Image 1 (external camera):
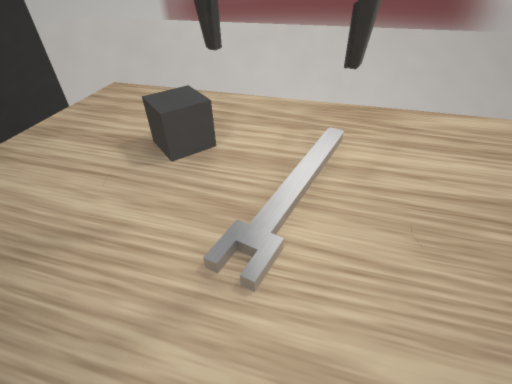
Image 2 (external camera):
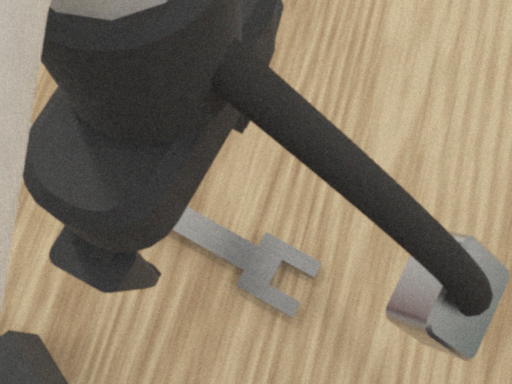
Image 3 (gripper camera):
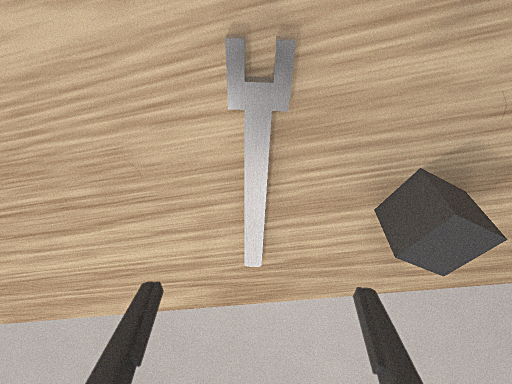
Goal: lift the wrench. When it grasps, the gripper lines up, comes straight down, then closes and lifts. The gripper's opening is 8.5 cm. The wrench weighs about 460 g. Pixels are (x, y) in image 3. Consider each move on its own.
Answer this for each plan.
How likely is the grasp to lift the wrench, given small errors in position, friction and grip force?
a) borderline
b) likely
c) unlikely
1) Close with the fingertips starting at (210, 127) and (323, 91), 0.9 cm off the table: a
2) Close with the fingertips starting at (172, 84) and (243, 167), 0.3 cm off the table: c
